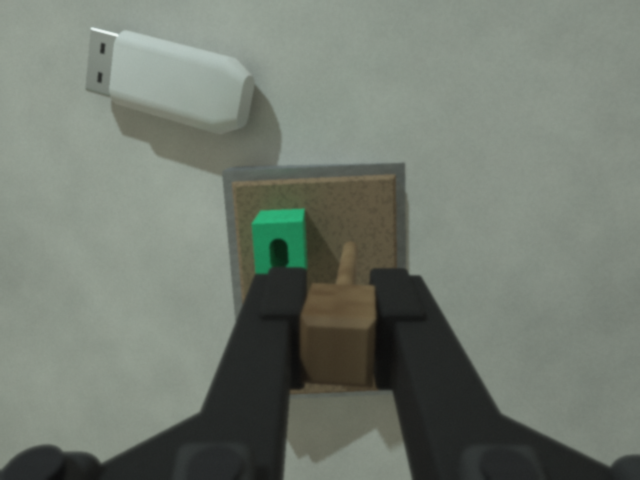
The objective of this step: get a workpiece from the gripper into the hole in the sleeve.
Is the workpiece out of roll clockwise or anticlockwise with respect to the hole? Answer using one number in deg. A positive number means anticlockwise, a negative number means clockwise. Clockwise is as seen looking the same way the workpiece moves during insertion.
-3
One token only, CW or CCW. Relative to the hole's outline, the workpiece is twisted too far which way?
CW
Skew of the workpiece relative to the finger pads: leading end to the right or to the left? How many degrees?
6 degrees right
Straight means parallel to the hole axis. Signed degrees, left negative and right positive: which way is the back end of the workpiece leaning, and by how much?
-5°
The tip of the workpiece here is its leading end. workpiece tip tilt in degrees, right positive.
5
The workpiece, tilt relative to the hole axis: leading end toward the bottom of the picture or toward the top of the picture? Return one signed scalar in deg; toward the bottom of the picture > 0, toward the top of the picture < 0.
0
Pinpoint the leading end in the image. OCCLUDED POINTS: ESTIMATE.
(350, 256)
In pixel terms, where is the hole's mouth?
(279, 254)
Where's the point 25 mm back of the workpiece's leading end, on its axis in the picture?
(345, 291)
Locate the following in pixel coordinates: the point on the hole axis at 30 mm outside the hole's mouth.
(265, 297)
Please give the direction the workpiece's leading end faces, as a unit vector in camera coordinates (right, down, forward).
[0.09, -0.22, 0.97]
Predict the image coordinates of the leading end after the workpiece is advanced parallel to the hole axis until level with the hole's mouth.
(349, 253)
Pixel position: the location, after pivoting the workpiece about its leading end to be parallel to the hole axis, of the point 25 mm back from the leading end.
(358, 291)
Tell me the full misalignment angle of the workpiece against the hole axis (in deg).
5
